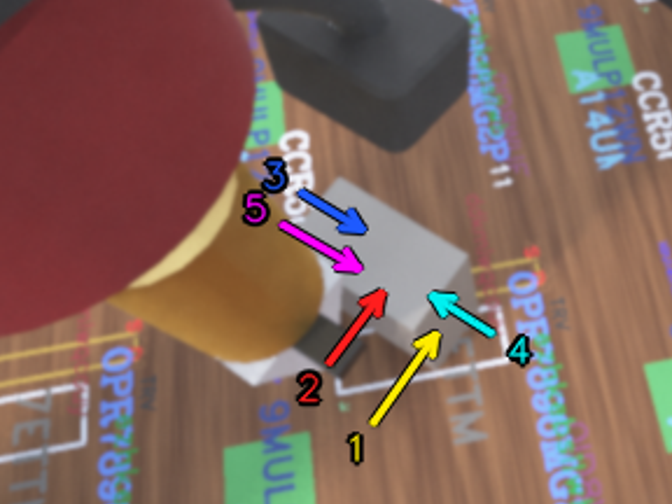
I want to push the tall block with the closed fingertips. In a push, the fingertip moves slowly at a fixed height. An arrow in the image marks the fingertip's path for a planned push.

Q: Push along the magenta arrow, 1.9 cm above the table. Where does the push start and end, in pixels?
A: From [282, 224] to [357, 268]

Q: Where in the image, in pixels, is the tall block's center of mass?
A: [391, 281]

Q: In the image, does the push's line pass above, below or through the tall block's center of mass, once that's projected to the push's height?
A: Through it

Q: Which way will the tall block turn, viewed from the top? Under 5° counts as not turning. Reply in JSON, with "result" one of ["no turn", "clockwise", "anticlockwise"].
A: {"result": "no turn"}
